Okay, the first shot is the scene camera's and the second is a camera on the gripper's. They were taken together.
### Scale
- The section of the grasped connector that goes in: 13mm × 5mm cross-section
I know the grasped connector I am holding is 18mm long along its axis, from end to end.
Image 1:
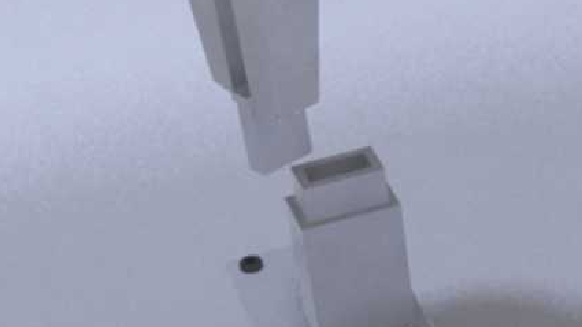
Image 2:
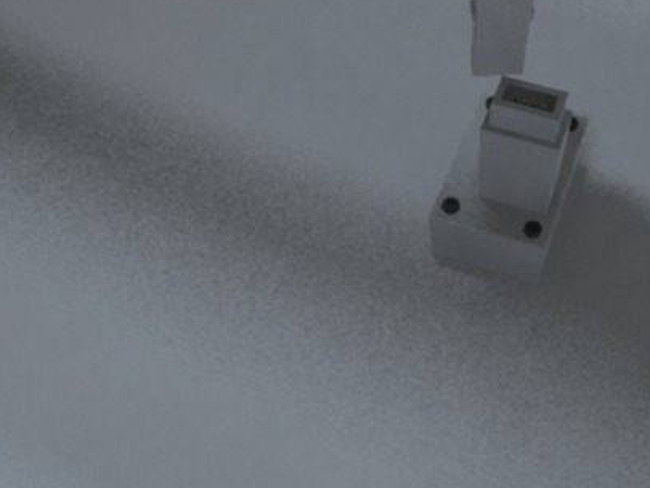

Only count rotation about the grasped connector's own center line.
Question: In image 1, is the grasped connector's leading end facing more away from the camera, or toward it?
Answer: away
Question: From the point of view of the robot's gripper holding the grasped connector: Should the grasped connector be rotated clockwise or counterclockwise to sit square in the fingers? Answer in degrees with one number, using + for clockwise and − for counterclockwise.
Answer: 4
